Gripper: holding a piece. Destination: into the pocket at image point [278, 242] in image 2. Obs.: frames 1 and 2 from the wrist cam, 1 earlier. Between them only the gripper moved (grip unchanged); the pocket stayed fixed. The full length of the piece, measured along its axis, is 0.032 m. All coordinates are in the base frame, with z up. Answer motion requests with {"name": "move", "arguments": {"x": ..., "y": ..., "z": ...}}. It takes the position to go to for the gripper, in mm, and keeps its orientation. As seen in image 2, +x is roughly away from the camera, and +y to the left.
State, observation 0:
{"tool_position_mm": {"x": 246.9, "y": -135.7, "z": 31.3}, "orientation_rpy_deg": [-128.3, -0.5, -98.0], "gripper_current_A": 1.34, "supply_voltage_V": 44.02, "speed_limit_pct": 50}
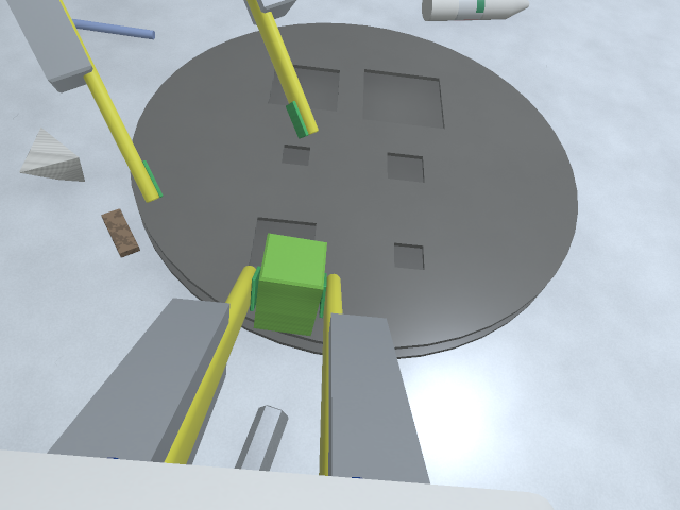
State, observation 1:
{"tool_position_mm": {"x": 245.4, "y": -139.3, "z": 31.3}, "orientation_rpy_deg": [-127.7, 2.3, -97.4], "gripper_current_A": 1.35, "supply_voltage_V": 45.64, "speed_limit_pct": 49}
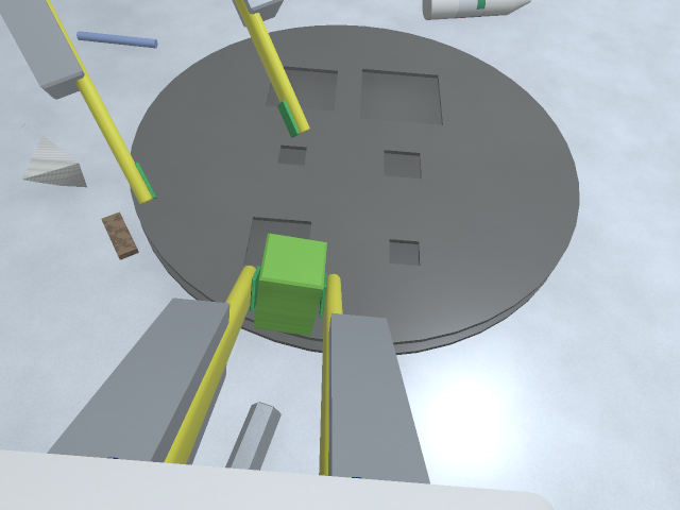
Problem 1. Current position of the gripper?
{"x": 245.4, "y": -139.3, "z": 31.3}
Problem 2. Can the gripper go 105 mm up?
{"name": "move", "arguments": {"x": 245.4, "y": -139.3, "z": 136.3}}
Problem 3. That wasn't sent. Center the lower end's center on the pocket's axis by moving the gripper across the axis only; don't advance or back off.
{"name": "move", "arguments": {"x": 282.2, "y": -136.8, "z": 31.3}}
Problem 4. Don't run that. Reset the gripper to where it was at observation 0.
{"name": "move", "arguments": {"x": 246.9, "y": -135.7, "z": 31.3}}
